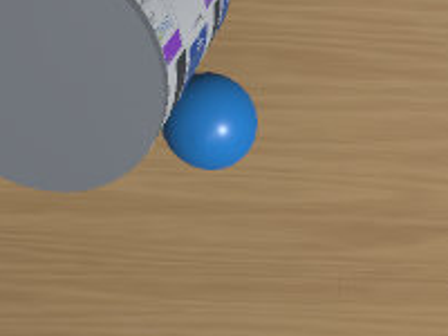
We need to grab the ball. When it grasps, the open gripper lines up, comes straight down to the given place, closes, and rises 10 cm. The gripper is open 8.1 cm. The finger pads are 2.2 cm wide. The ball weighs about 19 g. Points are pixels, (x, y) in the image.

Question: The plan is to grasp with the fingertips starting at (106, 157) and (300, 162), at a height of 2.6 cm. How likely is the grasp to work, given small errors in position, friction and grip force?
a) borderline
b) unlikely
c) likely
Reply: a
